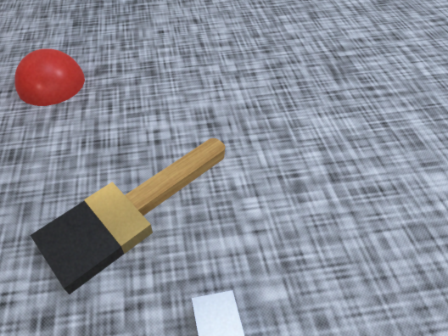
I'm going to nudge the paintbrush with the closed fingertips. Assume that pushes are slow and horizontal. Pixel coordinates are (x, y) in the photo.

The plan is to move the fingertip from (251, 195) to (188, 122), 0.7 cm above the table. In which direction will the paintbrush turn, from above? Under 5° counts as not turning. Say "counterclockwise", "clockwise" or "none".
counterclockwise
